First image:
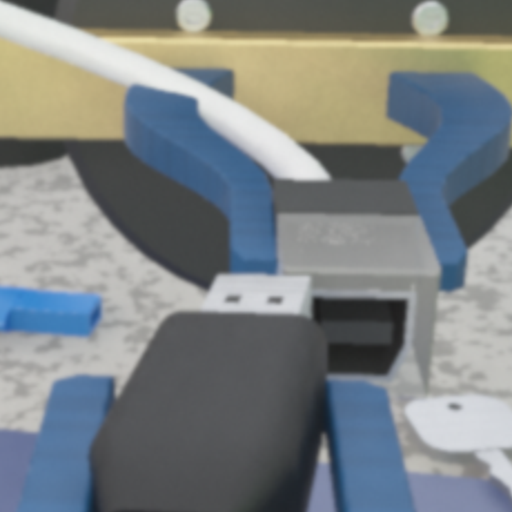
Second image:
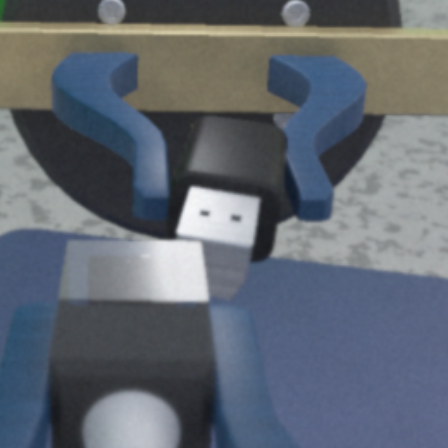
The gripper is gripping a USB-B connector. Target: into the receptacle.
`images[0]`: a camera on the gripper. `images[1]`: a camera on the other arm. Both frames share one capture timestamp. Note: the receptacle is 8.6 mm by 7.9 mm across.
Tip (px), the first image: (265, 313)
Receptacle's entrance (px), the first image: (357, 336)
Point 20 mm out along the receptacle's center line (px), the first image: (383, 462)
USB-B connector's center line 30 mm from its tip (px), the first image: (196, 495)
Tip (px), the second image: (210, 269)
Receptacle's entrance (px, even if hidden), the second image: (133, 294)
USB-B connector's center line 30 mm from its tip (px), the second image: (234, 161)
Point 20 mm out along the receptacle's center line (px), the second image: (134, 218)
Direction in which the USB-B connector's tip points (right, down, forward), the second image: [-0.18, 0.46, -0.87]
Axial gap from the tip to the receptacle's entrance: 1.0 mm
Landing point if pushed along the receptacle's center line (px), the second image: (211, 273)
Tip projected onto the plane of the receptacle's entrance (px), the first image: (265, 308)
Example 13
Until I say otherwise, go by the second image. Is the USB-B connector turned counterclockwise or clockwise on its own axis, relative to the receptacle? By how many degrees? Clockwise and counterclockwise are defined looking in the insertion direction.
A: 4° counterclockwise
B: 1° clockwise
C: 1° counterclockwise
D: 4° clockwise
A
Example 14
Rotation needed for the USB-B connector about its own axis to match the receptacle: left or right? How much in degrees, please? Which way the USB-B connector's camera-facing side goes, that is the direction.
Left, 4°
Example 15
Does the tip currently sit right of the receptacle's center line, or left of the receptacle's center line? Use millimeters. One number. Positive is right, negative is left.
8.5
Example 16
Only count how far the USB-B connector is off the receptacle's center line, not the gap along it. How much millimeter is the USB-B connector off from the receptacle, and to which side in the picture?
8.5 mm to the right
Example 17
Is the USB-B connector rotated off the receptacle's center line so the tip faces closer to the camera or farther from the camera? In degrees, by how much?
Farther, 2°
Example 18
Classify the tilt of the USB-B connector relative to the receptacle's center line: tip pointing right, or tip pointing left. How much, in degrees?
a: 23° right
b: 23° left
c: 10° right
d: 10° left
d
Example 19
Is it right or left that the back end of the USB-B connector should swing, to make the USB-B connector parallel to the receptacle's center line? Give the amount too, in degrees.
Left, 10°
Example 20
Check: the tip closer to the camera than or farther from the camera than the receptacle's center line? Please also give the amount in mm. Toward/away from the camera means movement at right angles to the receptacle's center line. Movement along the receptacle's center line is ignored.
Closer, 1.9 mm
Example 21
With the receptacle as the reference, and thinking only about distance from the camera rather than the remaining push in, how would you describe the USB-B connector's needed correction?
Further from the camera
